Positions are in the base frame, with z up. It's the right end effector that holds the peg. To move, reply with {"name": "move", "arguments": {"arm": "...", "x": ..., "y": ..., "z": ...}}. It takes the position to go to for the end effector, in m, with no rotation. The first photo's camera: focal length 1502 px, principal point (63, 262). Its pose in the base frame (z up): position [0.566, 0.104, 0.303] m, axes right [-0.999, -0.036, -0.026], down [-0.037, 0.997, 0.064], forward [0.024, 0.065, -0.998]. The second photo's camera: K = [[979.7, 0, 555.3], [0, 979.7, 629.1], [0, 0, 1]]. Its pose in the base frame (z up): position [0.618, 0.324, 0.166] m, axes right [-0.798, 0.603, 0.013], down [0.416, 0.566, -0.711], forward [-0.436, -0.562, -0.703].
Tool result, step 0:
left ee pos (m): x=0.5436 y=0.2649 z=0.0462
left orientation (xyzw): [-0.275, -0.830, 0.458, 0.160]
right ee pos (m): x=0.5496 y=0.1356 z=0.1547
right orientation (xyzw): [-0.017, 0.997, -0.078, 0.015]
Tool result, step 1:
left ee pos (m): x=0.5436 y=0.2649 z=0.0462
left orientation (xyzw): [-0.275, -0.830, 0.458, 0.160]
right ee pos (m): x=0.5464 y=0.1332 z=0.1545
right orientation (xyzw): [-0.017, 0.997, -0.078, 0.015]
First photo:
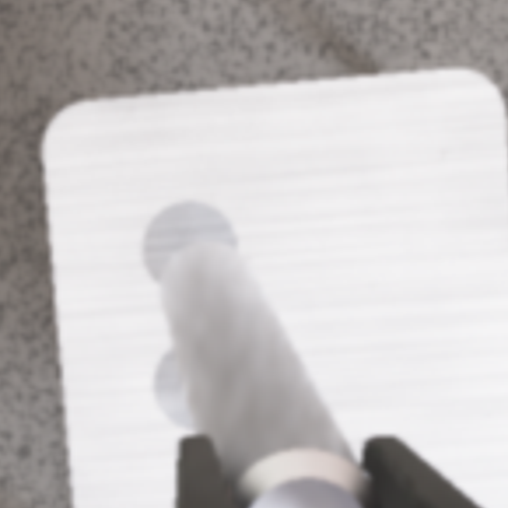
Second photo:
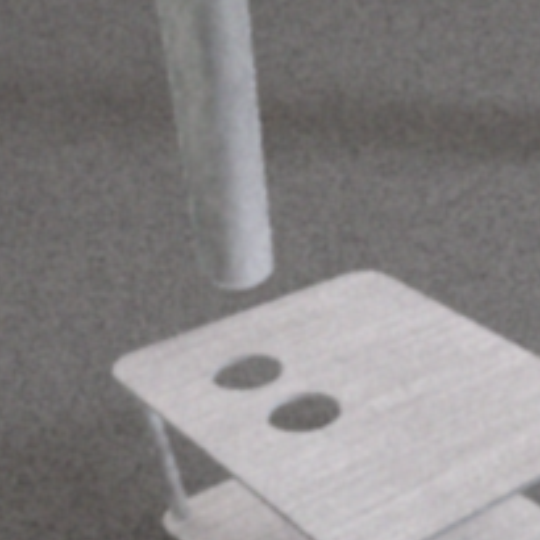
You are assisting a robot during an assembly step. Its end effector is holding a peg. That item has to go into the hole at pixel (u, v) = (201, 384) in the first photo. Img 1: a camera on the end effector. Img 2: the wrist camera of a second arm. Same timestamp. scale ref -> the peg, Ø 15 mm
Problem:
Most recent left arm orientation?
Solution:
[-0.275, -0.830, 0.458, 0.160]
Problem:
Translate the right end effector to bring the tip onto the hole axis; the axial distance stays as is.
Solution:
{"name": "move", "arguments": {"arm": "right", "x": 0.5449, "y": 0.1521, "z": 0.1545}}
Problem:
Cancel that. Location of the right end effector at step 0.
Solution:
x=0.5496 y=0.1356 z=0.1547
